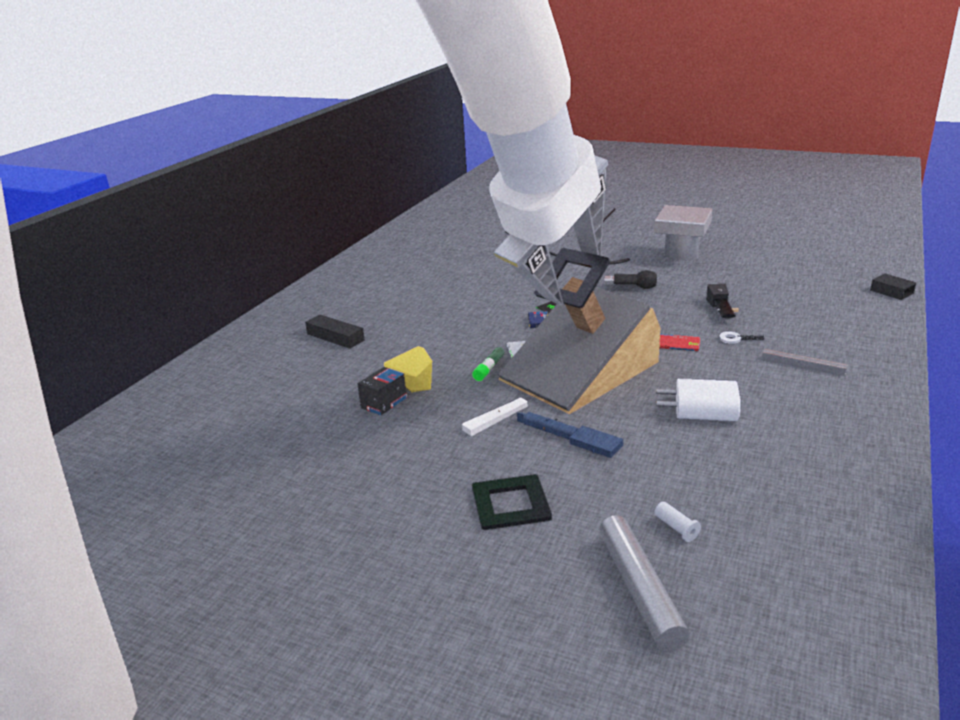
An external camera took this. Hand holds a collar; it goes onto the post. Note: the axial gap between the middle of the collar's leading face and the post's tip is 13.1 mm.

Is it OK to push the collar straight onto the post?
No. Tilt the collar's back end 5° right and 5° farther from the camera, pivoting on its leading end. Twist it 5° clockwise, as seen from its back end. Shift the collar 4.0 mm farther from the camera. Then guide it straight on.

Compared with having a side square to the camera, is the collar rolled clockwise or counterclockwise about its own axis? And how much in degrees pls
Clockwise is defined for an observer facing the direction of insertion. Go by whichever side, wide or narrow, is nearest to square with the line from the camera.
Counterclockwise, 34°

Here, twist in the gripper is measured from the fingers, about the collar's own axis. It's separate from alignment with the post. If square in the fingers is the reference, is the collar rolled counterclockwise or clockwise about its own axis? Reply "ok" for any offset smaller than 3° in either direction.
Counterclockwise

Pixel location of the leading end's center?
[572, 278]

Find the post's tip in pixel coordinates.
[574, 287]

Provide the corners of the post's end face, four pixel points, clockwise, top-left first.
[572, 276], [589, 282], [575, 298], [558, 292]

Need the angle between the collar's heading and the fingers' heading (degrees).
11°

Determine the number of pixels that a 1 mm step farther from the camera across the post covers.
0.8

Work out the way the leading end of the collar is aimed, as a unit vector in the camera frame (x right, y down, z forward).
[0.46, 0.51, 0.73]

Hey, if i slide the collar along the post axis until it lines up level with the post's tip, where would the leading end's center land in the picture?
[577, 289]
